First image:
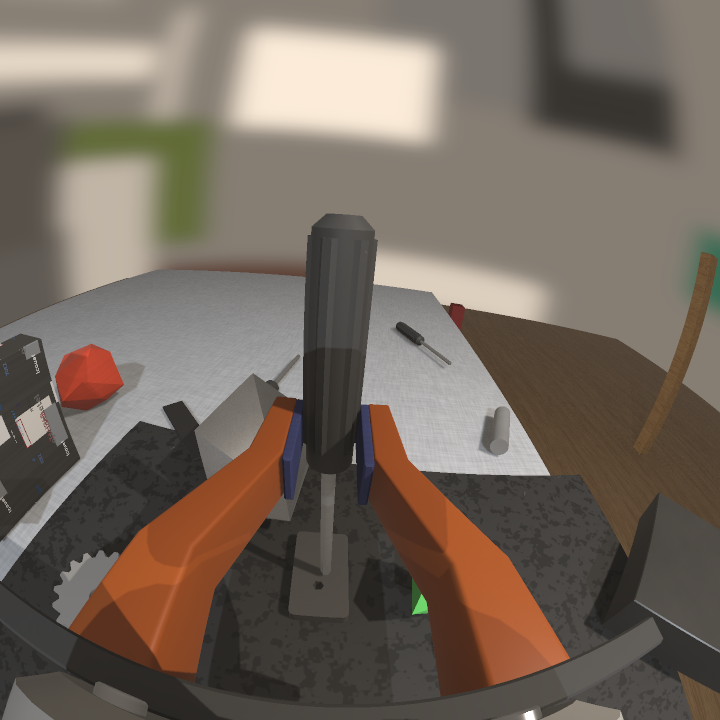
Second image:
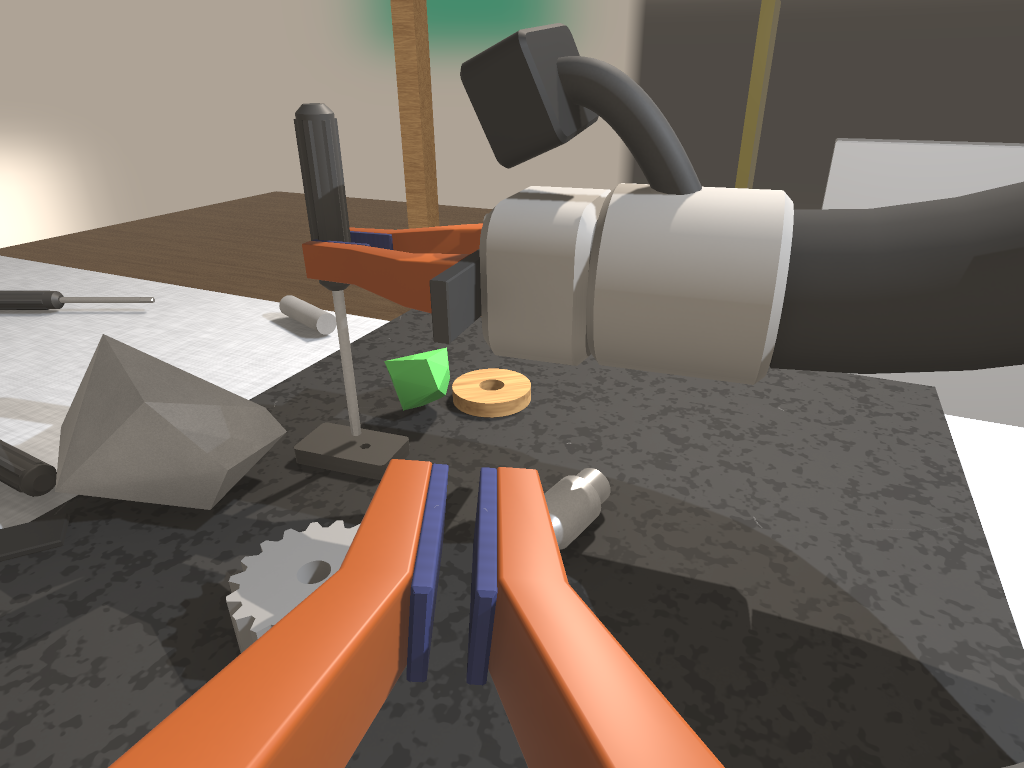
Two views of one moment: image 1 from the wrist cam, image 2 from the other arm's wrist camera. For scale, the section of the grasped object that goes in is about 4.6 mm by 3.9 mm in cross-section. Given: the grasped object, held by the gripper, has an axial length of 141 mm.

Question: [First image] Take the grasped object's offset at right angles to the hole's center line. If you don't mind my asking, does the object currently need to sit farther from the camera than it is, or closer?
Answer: closer

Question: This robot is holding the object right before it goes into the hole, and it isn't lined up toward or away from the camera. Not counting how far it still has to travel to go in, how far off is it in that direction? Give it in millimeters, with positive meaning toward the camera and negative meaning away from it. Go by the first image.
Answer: -6.1 mm

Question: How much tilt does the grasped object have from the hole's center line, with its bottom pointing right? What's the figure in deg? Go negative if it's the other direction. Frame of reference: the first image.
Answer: 1

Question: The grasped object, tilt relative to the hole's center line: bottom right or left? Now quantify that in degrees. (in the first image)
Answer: Right, 1°

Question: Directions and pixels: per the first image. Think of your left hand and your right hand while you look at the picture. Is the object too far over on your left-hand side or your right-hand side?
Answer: It's too far over on the right-hand side.

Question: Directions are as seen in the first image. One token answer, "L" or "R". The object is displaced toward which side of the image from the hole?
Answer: R

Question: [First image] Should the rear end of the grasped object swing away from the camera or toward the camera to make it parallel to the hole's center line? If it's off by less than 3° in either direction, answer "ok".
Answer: ok

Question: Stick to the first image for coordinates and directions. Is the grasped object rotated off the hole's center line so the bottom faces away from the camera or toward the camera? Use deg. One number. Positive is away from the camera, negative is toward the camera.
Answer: 1
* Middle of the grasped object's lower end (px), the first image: (325, 571)
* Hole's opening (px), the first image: (318, 585)
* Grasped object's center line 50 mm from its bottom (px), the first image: (327, 508)
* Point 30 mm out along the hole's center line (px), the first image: (319, 553)
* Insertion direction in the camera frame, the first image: [-0.11, 0.91, 0.40]
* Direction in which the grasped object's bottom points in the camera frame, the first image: [-0.09, 0.90, 0.42]
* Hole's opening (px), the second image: (365, 446)
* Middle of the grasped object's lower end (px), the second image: (356, 434)
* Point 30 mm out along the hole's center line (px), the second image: (357, 388)
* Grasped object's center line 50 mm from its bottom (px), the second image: (343, 335)
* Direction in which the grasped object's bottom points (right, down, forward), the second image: [-0.01, 0.89, 0.46]
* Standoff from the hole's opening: 3.6 mm
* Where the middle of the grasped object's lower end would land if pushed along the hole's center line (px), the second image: (357, 440)
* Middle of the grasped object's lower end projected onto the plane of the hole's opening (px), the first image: (325, 574)
